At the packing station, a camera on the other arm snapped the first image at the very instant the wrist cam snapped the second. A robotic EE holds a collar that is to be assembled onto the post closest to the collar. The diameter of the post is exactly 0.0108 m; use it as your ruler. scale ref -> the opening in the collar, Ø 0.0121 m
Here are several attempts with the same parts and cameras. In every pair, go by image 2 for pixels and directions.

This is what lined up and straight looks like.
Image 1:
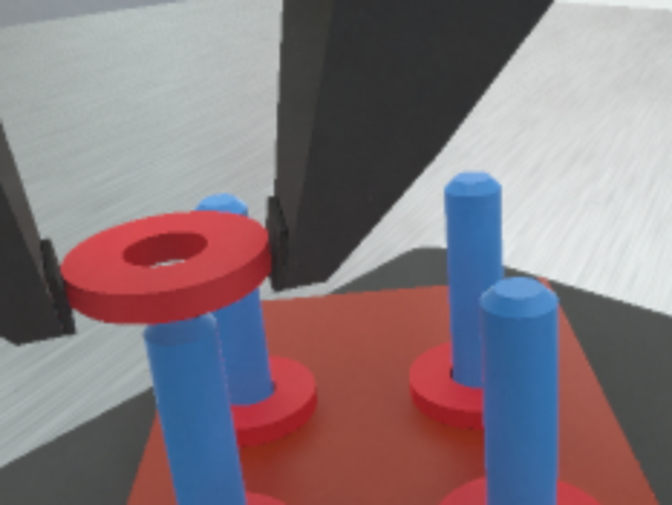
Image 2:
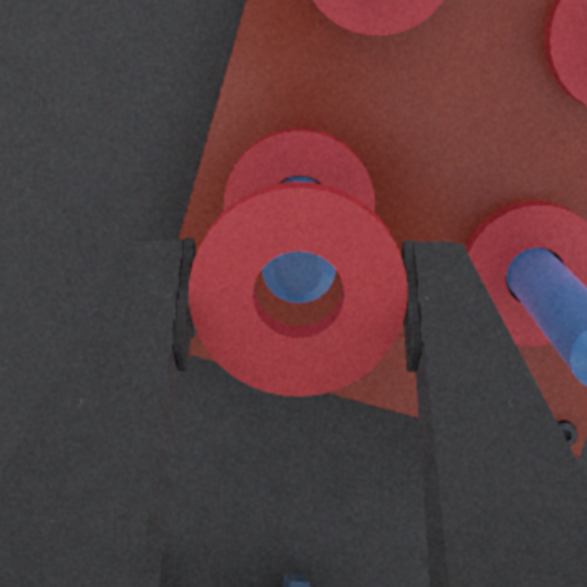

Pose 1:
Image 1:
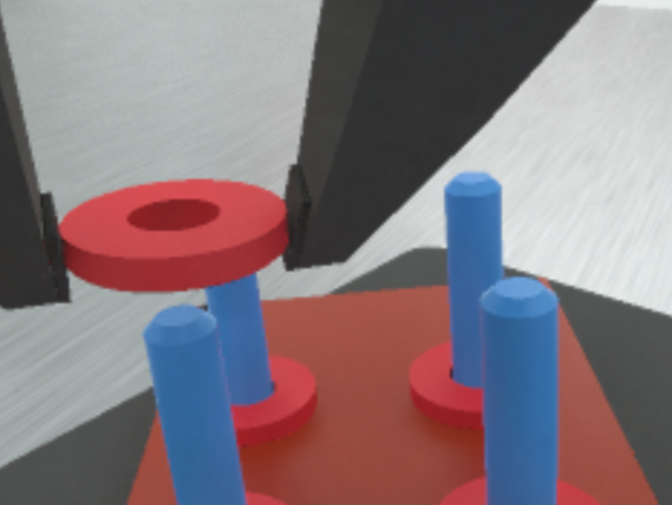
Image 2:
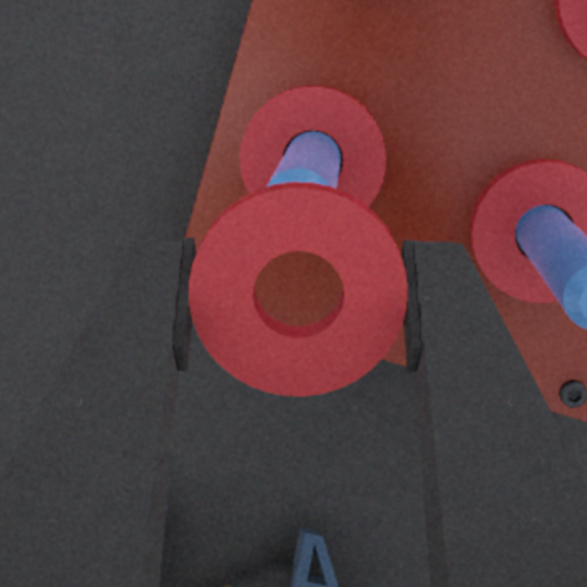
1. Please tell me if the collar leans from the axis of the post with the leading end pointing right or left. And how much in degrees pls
Left, 3.8°

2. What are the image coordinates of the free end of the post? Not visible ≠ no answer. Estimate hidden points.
[297, 205]

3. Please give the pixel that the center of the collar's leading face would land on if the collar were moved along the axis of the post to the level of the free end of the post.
[304, 258]

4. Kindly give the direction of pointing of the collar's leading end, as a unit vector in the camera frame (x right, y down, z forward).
[-0.04, -0.23, 0.97]

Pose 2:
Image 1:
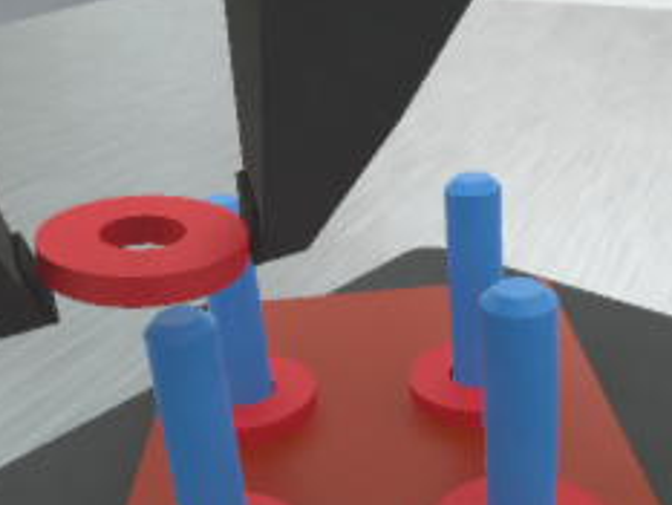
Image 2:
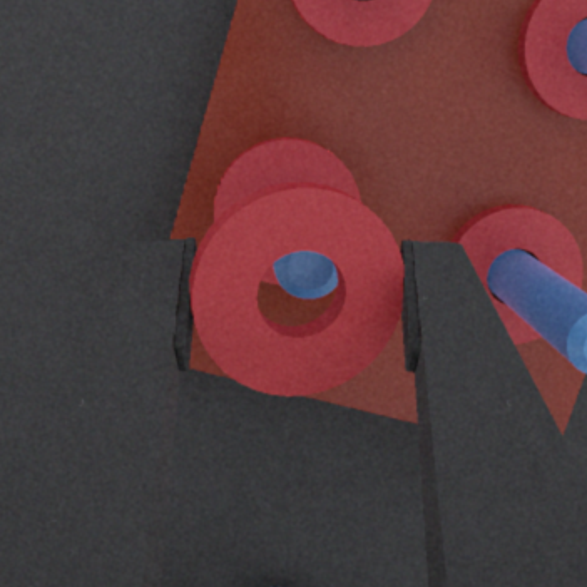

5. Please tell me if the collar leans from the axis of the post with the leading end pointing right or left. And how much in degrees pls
Left, 5.9°

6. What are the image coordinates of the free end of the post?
[311, 267]

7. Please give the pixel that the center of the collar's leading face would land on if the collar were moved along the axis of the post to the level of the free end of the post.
[289, 268]

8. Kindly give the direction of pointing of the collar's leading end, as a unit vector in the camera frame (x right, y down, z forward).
[-0.25, -0.23, 0.94]

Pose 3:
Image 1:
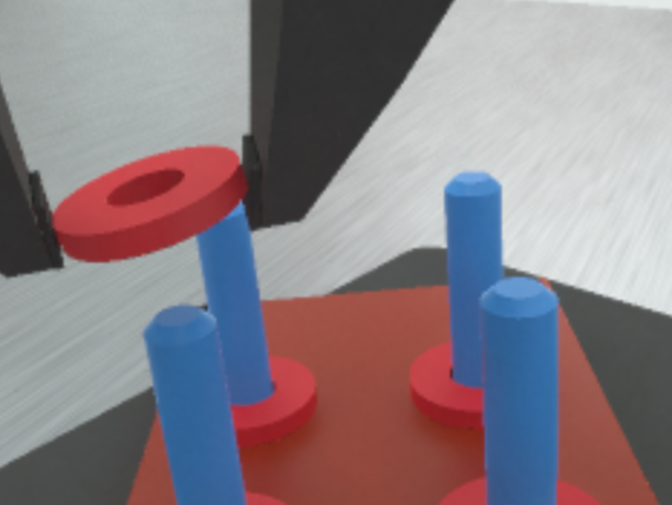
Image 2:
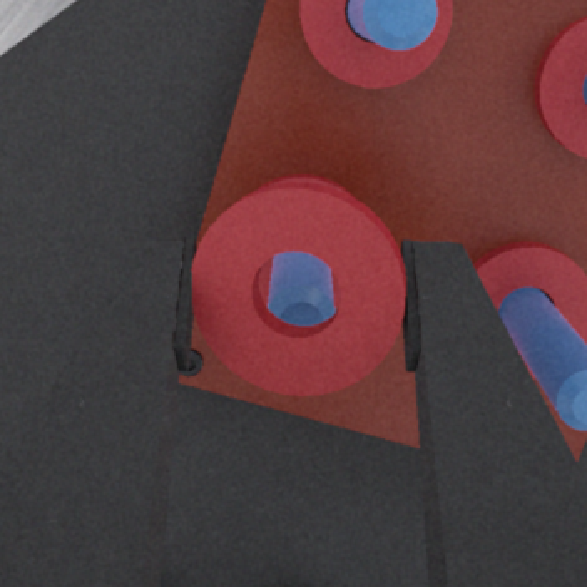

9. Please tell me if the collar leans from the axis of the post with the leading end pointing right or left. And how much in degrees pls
Right, 9.9°

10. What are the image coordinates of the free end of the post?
[301, 322]

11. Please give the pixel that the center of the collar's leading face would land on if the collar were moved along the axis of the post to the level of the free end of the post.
[301, 259]

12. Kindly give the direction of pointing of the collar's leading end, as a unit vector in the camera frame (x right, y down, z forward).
[0.13, -0.24, 0.96]
